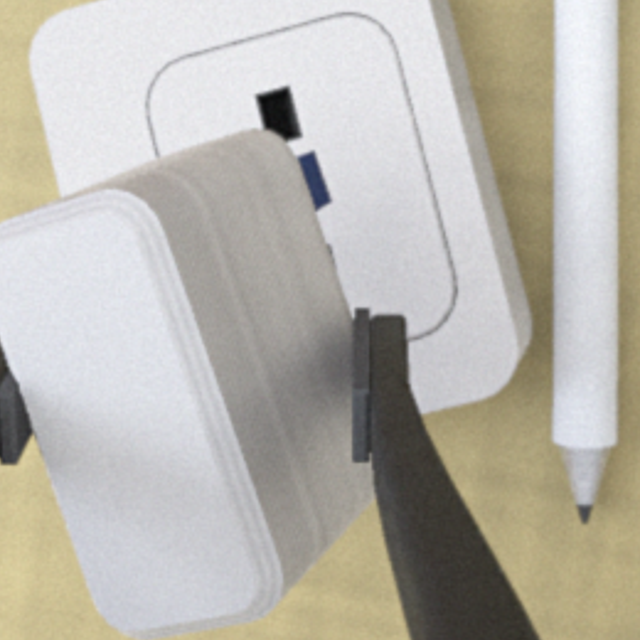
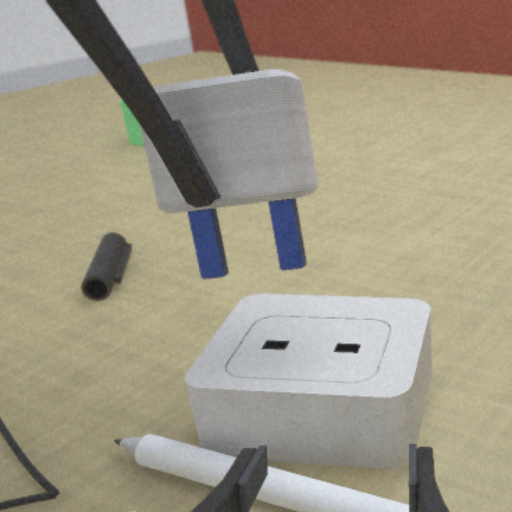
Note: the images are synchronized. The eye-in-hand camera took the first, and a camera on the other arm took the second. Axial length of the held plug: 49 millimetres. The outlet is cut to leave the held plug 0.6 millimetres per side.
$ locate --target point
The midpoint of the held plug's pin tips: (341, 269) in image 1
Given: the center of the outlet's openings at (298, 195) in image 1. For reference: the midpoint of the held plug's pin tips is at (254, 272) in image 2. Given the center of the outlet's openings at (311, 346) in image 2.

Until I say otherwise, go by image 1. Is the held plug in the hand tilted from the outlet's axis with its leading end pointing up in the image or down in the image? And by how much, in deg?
11.2° up
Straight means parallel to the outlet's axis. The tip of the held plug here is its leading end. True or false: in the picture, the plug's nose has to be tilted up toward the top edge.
False
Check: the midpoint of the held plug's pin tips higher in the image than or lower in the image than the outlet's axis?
lower
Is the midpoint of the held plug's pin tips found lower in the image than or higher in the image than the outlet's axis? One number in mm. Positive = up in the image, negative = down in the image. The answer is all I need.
-7.3
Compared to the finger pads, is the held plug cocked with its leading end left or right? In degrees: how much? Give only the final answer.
22.3° right
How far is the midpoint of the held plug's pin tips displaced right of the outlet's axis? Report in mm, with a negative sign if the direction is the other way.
+11.5
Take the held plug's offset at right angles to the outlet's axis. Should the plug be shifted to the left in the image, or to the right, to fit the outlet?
It should be shifted to the left.
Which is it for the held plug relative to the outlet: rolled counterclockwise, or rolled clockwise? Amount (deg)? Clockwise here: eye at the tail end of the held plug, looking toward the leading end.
2.7° counterclockwise
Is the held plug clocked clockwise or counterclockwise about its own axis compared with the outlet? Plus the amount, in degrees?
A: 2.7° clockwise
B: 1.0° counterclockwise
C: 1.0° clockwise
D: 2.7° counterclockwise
D
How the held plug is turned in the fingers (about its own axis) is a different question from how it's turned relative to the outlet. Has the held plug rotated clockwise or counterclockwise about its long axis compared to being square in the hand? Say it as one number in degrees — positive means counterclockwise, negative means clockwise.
+20.4
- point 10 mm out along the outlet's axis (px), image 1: (281, 198)
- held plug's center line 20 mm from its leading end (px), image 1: (264, 323)
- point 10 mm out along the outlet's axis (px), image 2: (307, 317)
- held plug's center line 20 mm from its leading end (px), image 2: (240, 197)
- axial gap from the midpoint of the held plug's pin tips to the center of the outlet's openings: 28.5 mm
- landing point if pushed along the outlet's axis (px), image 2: (269, 362)
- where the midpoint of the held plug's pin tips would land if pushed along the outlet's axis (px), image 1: (383, 250)
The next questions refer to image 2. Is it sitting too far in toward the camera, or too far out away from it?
Too far in toward the camera
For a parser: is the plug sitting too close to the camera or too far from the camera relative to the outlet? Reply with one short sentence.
It is too close to the camera.
